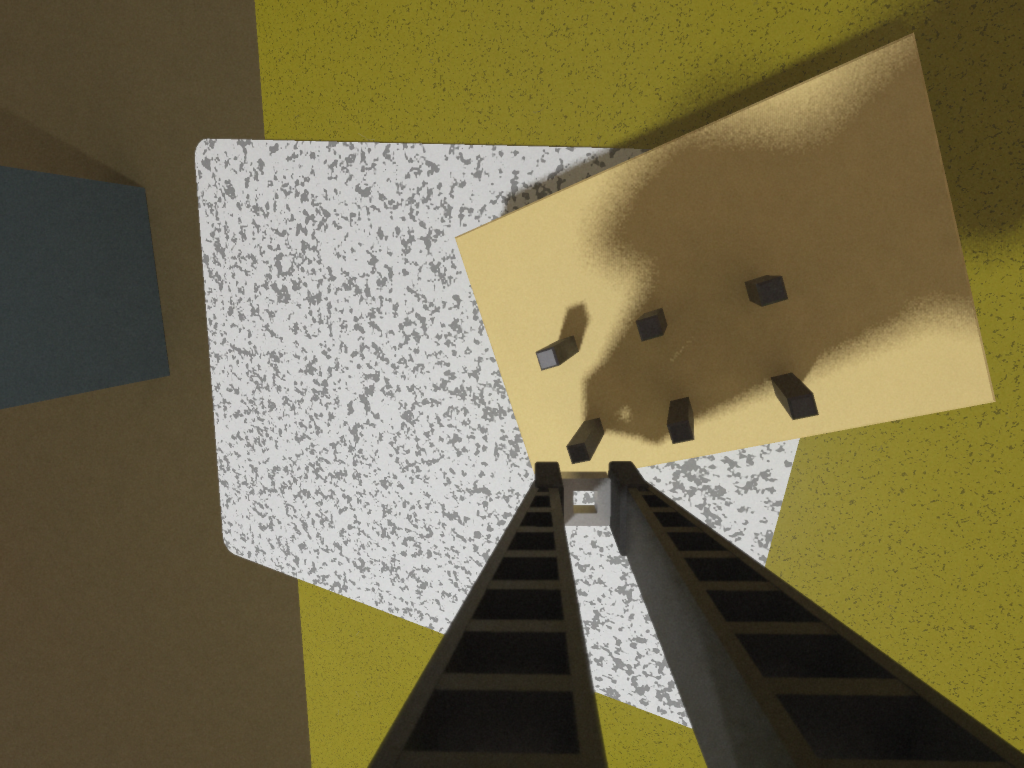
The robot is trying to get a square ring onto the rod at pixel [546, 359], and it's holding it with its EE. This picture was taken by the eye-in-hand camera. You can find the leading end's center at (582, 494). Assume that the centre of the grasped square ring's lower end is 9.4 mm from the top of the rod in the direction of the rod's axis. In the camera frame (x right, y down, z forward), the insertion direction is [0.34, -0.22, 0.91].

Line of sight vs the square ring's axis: 22 degrees
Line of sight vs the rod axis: 19 degrees
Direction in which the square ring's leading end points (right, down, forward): [0.04, -0.14, 0.99]
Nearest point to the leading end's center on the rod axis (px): (538, 364)
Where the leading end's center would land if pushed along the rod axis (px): (588, 482)
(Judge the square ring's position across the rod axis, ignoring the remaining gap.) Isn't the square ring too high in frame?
No
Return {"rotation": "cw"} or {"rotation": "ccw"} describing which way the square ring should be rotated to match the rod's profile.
{"rotation": "ccw"}
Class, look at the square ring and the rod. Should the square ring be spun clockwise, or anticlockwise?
anticlockwise
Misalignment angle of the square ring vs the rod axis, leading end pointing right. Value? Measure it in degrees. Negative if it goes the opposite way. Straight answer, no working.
-18
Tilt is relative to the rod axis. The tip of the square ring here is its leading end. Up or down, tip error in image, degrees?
Down 5°
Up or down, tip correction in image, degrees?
Up 5°
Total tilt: 19 degrees
